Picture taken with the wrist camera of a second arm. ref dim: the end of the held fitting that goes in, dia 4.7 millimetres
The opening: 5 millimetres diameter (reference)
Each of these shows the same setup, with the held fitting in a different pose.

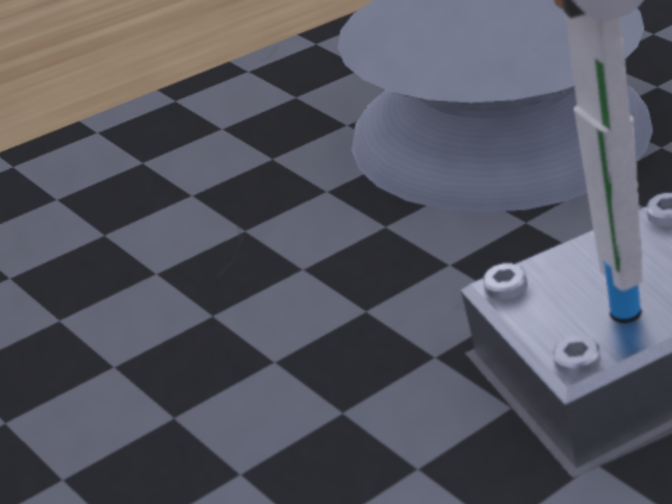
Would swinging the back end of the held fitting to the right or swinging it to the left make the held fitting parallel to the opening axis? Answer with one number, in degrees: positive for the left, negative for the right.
0

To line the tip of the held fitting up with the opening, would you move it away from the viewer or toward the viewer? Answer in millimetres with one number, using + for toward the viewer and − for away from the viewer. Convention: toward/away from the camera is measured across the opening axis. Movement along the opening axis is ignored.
0.0

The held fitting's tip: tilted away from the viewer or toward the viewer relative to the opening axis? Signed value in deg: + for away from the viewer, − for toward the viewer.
0

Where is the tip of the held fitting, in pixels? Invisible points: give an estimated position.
(625, 309)

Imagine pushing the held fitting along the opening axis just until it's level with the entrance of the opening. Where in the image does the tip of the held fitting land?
(625, 312)

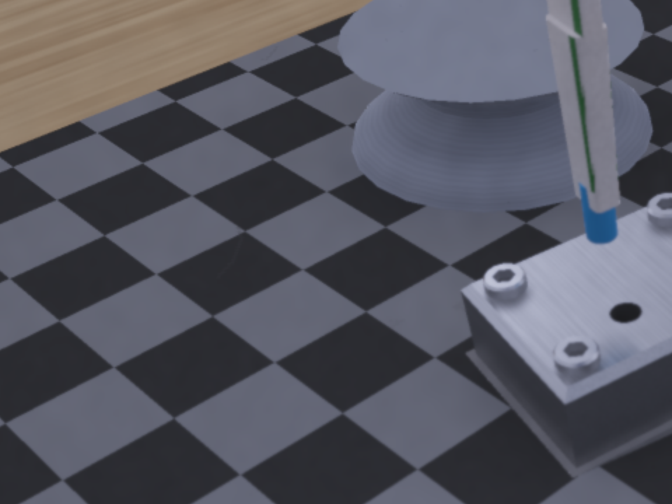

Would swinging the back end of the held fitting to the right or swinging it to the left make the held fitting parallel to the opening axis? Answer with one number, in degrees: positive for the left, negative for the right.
0

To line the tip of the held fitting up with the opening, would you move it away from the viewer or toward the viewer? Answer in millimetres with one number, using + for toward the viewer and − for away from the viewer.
4.1

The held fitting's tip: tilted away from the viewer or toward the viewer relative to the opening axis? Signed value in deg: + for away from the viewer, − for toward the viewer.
0

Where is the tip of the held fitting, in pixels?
(602, 235)

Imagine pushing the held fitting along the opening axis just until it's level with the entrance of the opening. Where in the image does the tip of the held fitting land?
(609, 297)

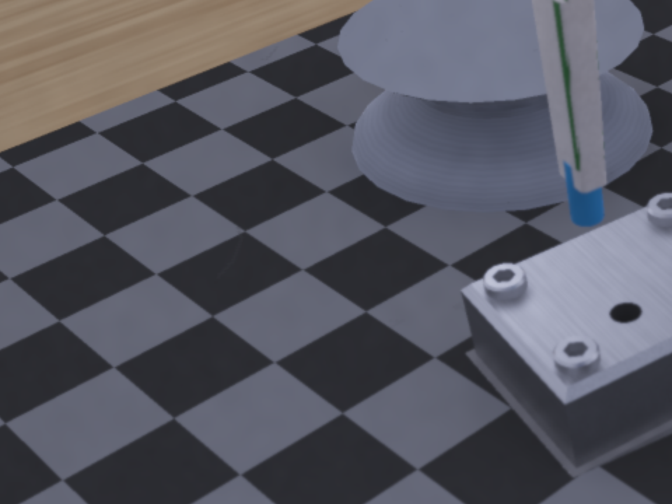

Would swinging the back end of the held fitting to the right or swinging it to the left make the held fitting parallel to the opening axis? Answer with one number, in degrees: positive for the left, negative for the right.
1

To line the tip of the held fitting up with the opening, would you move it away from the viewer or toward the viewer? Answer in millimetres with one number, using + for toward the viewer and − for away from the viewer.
-1.6

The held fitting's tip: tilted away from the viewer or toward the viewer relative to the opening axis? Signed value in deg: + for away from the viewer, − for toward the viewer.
0

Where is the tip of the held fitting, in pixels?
(587, 217)

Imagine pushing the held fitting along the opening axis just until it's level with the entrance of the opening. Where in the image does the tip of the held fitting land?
(601, 322)

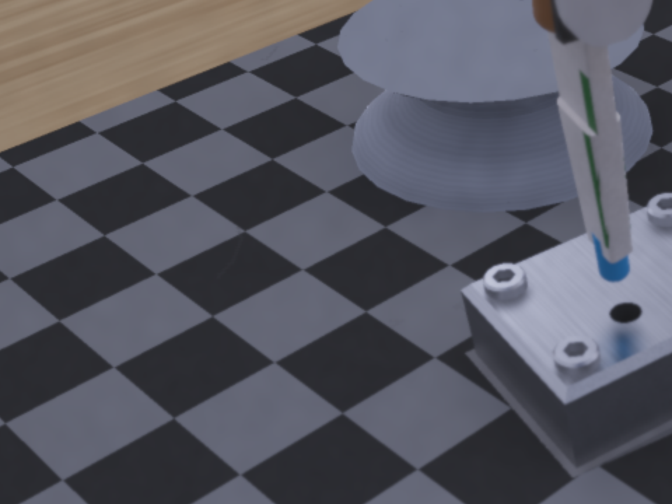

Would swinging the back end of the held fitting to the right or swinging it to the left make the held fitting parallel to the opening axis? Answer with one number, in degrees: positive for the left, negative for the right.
-2

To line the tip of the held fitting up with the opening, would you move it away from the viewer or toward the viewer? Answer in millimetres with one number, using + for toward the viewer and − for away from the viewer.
3.0

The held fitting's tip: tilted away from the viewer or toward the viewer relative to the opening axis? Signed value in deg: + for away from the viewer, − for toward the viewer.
15

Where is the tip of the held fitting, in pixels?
(614, 270)

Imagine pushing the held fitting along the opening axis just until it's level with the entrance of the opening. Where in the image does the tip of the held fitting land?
(618, 301)

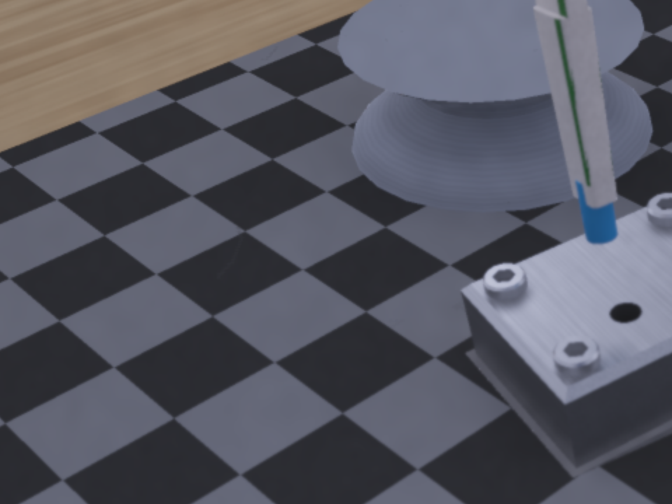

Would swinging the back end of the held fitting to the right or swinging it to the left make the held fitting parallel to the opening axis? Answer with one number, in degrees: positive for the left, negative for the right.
-3

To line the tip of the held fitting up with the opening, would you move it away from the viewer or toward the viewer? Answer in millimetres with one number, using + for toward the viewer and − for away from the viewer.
2.5

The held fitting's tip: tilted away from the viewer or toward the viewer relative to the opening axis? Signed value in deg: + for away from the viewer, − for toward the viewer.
-8

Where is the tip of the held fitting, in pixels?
(602, 237)

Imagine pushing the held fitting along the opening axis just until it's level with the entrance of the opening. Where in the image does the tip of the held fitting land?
(610, 303)

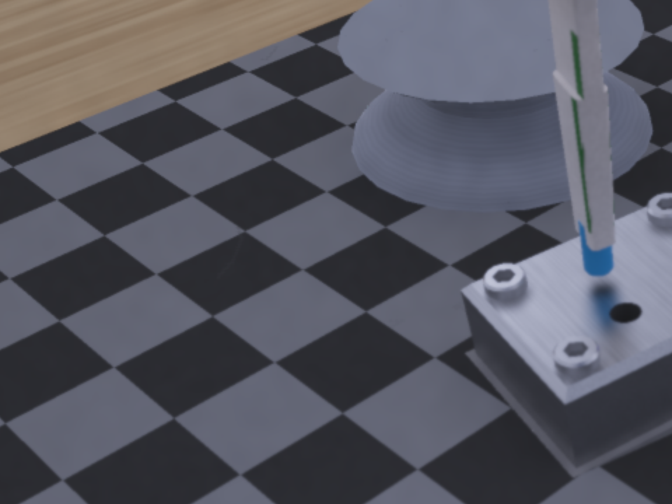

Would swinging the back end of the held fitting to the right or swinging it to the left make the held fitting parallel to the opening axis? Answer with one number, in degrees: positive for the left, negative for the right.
1

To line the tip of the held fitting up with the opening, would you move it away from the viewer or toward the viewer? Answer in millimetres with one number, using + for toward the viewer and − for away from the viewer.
9.2

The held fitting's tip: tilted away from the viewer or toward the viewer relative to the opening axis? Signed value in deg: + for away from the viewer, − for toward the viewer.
4

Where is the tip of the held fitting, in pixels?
(598, 267)

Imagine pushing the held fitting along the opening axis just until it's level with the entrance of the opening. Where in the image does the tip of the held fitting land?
(600, 277)

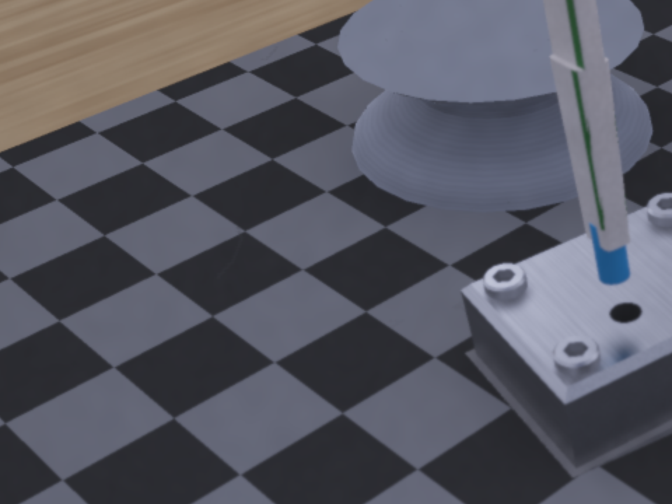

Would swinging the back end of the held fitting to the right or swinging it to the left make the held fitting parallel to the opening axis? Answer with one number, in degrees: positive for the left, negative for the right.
-2

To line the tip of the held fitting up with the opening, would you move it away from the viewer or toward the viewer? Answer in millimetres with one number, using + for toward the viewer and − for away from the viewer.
-0.3

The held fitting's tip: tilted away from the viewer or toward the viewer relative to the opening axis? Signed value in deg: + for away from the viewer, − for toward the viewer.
-7

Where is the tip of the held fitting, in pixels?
(614, 277)

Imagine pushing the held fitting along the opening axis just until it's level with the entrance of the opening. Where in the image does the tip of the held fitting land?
(619, 314)

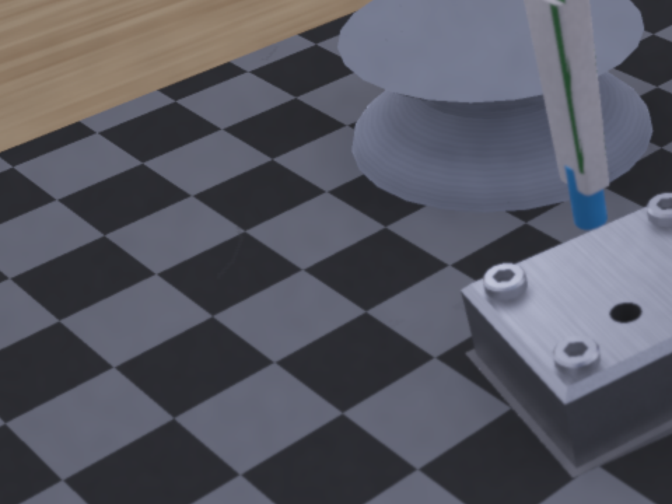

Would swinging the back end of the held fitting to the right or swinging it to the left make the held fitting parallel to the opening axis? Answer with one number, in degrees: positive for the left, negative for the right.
-1

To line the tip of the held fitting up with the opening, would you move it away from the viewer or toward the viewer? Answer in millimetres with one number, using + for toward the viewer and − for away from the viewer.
-1.2

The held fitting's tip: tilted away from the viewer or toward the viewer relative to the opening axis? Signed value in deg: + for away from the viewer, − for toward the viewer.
-1

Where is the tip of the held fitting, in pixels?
(590, 221)

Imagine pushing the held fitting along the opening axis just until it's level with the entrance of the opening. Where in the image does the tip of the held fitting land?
(603, 320)
